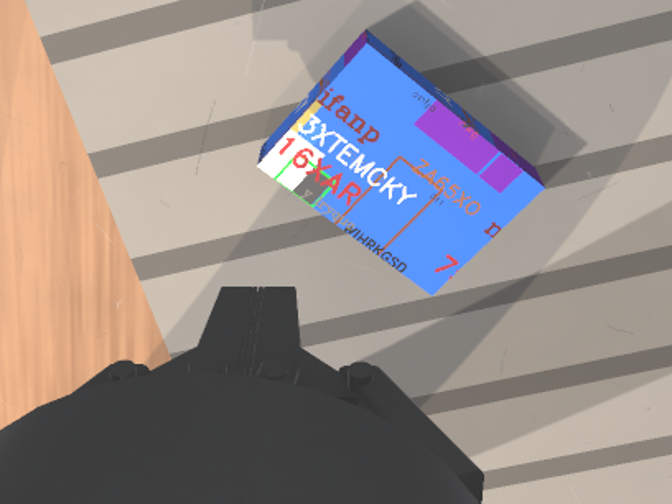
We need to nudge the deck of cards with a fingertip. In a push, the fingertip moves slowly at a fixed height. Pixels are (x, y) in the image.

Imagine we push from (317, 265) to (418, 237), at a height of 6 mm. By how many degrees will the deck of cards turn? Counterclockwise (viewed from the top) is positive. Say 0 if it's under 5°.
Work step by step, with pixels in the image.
In the image, it goes mostly right.
The center of mass is at (399, 166).
The push's line passes below the center of mass.
Pushing right, below the center of mass, turns it counterclockwise.
Answer: 29
